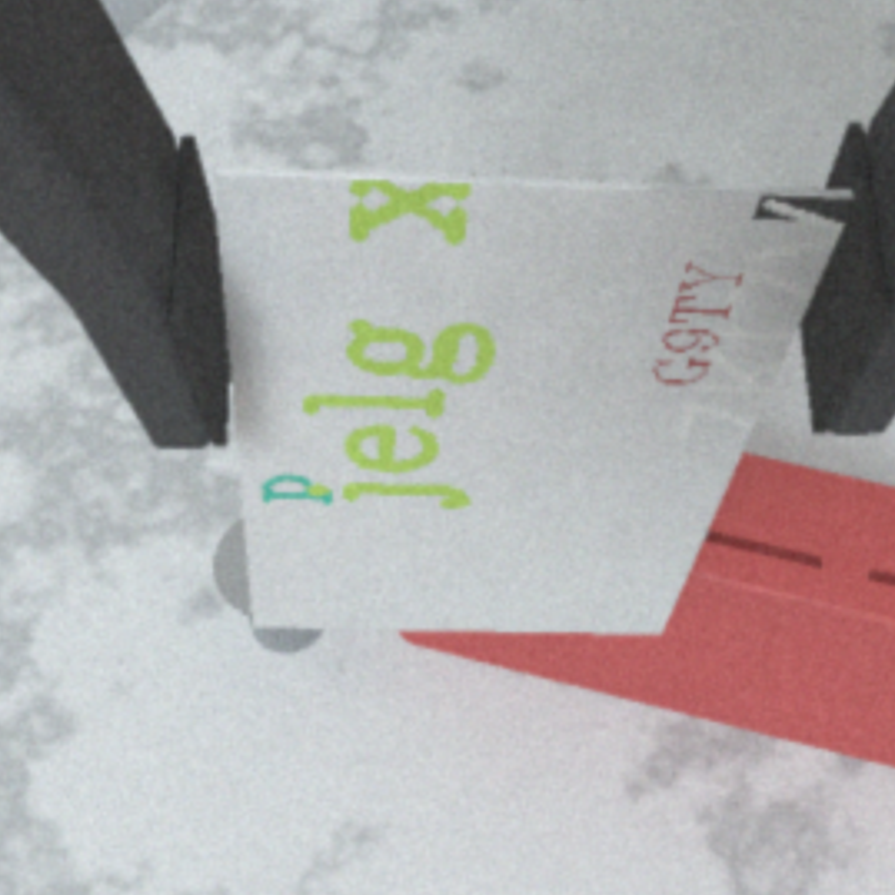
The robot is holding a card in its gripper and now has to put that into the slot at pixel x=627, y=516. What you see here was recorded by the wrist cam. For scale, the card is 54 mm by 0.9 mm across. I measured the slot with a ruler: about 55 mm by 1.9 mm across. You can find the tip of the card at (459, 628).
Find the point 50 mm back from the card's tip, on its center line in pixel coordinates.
(496, 418)

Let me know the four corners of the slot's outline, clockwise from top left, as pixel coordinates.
(445, 467), (819, 556), (817, 567), (441, 478)

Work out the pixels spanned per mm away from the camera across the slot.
6.0

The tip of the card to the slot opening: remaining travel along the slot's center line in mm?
4 mm

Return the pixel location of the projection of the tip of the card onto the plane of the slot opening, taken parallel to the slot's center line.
(459, 641)

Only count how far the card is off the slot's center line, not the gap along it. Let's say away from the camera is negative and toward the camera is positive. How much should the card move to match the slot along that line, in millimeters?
-22 mm

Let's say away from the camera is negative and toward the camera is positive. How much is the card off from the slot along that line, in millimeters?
+22 mm

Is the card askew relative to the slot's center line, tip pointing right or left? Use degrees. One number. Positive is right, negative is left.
-5

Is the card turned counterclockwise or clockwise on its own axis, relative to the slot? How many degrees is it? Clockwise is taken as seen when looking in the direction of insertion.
Counterclockwise, 17 degrees

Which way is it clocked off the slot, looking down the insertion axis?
Counterclockwise
